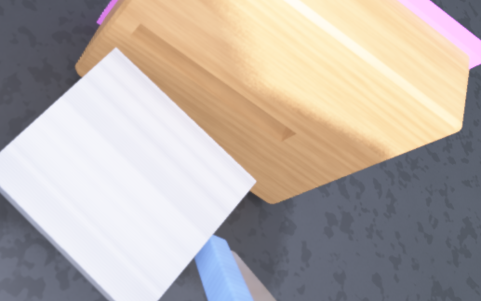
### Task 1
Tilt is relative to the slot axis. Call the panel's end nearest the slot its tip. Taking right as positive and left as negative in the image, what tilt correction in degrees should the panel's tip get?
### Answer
-16.9°
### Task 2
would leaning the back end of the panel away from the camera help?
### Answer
no
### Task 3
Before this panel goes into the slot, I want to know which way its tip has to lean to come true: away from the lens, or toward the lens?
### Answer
Away from the lens
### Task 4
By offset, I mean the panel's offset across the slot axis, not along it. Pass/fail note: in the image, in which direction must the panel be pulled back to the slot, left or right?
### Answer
Right
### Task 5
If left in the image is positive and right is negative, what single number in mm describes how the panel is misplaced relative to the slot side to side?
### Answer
+3.9 mm
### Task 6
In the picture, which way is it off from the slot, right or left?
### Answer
left
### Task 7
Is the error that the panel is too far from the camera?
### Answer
Yes
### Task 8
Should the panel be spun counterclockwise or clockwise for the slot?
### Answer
Clockwise
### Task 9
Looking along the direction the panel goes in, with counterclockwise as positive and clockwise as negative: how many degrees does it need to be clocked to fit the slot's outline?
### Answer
-6.5°
